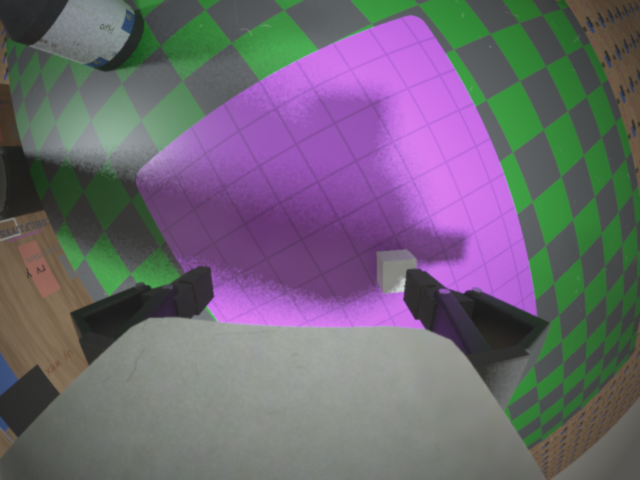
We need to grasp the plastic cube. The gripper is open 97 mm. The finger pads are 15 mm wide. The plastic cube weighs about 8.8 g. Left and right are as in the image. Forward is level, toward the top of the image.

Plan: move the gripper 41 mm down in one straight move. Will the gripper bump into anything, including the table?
Yes.

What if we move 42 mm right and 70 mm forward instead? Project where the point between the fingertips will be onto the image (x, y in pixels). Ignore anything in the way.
(398, 137)

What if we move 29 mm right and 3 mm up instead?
(366, 288)
